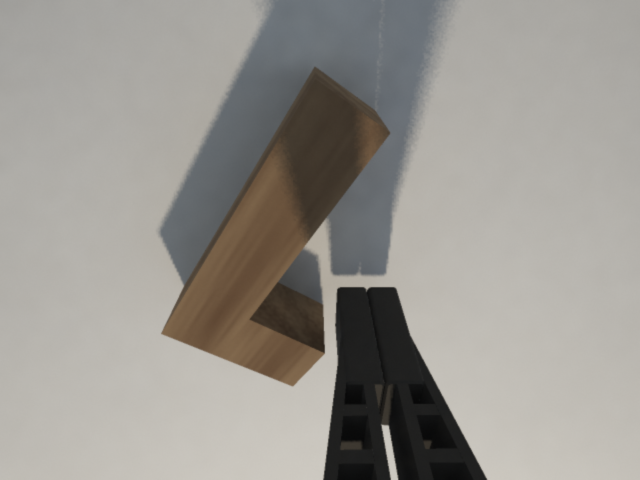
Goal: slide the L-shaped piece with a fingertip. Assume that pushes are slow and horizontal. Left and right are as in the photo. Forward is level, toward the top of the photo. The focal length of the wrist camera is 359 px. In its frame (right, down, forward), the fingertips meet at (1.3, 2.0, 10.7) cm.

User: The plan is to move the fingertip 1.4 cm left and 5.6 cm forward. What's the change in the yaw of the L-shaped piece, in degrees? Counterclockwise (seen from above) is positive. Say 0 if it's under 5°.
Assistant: 23

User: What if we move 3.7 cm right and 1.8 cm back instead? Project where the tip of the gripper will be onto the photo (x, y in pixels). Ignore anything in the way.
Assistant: (473, 347)

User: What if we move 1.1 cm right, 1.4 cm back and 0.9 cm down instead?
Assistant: (390, 320)
